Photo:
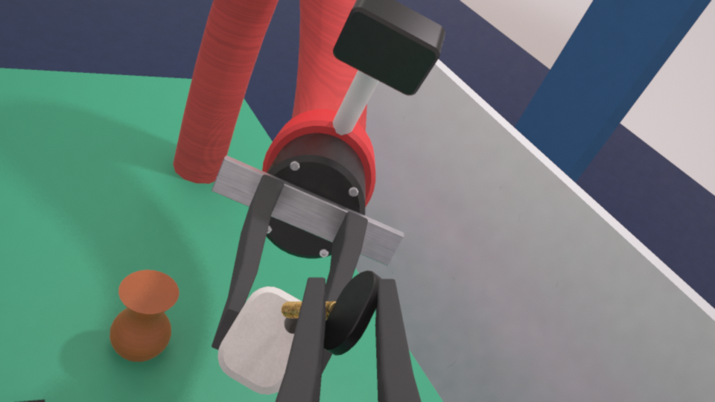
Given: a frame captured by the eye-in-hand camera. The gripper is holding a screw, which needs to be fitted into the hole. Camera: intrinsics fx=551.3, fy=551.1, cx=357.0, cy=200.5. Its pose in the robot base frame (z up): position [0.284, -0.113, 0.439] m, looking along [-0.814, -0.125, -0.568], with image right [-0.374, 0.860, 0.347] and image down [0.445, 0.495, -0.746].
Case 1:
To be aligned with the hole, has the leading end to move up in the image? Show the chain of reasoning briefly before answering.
Leading end at [288, 309], hole at [294, 323]
Gap along the axis ≈ 2.0 mm
Pushed straight in, it lands at [288, 310]
Its miss has a component of 13.2 px up in the image
Scale that way ≈ 3.32 px/mm
Offset = 13.2 / 3.32 = 4.0 mm
=> no
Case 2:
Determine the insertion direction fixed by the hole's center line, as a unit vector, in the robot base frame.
[-0.63, 0.00, -0.78]
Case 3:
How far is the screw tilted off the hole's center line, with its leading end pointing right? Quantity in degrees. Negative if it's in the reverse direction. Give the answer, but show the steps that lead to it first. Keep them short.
Leading end at [288, 309]
30 mm back along its center line: [335, 310]
If it were straight, that would be at [278, 295]
The difference has a component of 56.5 px right
At about 3.93 px/mm, that's 56.5 / 3.93 = 14.4 mm
Its rear end leans asin(14.4 / 30) = 29° that way, so its leading end points left
=> -29
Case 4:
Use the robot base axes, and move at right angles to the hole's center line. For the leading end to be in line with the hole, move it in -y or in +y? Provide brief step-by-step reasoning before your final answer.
Move right ≈ 1.8 mm, along [-0.40, 0.86, 0.32]
Move down in the image ≈ 4.0 mm, along [0.67, 0.51, -0.54]
y: 1.8 × 0.86 + 4.0 × 0.51 = 3.6 mm
=> +y
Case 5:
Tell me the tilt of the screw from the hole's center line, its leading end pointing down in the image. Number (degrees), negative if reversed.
-6
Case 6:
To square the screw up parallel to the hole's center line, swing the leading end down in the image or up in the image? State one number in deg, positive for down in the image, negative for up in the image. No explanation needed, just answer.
6
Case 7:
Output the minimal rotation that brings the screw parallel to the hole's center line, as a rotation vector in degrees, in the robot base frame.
[22, 9, -18]
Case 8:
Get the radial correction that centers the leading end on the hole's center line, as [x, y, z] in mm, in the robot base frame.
[2.0, 3.6, -1.6]
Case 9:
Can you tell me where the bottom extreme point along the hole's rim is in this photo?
[293, 334]
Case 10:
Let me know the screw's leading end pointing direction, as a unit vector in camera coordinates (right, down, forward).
[-0.51, 0.16, 0.85]
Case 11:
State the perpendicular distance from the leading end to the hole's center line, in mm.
4.4
